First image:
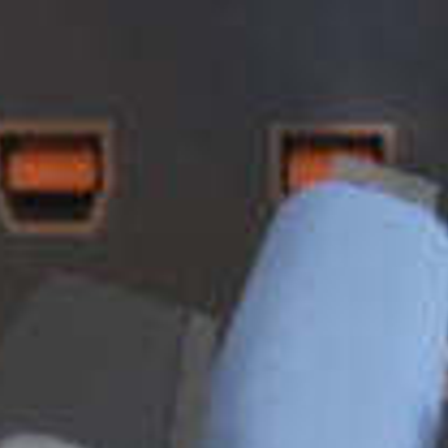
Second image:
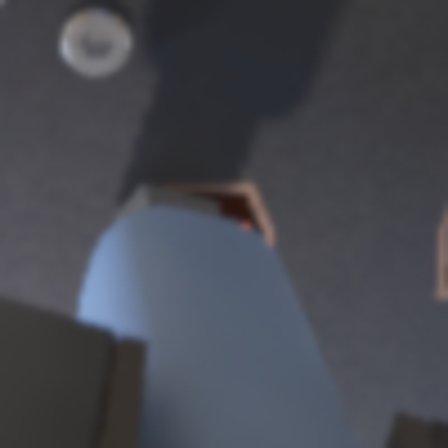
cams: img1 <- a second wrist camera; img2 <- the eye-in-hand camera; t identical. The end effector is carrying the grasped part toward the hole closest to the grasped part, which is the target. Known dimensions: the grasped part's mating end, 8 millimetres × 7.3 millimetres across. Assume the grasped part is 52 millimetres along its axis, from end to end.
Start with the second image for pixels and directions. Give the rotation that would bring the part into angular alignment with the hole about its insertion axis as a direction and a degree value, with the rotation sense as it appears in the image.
anticlockwise 16.4 deg
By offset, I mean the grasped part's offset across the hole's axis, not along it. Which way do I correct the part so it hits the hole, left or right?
right
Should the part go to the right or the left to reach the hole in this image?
The right
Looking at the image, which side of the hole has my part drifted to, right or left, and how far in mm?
Left, 3.2 mm
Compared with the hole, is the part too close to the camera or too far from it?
Too close
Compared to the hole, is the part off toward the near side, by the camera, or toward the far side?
Toward the near side, 1.2 mm.
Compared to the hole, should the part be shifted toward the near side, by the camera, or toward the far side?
Toward the far side, 1.2 mm.
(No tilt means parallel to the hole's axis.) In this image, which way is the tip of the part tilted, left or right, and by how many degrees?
Left, 7.2 degrees
